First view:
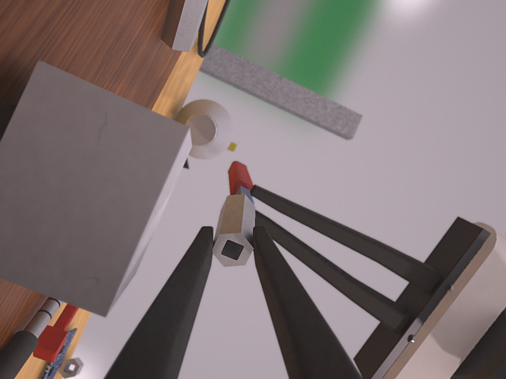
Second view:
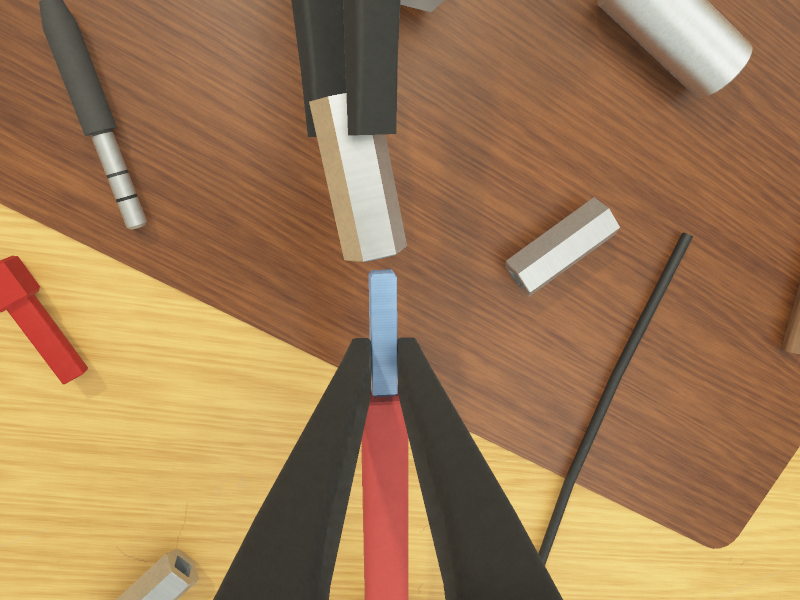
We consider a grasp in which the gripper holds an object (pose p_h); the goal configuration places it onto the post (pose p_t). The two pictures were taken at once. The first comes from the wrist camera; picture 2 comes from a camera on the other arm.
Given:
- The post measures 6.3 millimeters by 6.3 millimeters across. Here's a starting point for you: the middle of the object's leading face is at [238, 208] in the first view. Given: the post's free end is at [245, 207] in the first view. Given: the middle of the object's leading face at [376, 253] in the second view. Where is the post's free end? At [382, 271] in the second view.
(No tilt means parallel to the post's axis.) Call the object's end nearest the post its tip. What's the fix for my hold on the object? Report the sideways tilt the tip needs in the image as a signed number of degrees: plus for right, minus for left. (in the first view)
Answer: -5°
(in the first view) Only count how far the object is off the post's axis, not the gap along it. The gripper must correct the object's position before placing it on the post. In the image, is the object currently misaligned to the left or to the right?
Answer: To the left
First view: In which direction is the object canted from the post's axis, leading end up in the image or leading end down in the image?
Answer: up
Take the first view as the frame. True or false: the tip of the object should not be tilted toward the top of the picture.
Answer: True
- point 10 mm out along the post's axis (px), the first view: [247, 213]
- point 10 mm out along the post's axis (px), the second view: [382, 230]
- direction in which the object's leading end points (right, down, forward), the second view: [0.19, 0.94, 0.27]
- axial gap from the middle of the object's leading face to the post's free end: 4 mm
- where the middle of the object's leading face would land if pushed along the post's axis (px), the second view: [376, 268]
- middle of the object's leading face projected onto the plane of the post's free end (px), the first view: [237, 206]
